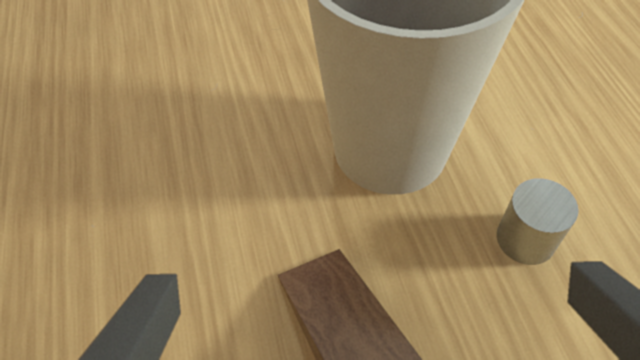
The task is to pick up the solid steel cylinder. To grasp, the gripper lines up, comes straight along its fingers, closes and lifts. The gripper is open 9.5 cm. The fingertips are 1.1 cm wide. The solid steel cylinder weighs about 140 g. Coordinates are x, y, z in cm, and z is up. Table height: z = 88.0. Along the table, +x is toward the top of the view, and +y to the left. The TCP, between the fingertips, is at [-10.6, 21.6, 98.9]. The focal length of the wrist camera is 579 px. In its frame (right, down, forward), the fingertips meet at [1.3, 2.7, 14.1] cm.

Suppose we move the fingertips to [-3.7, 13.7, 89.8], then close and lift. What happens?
It's held firmly, and lifts cleanly.

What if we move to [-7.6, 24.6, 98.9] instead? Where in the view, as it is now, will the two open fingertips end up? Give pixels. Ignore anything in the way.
[84, 192] and [430, 182]
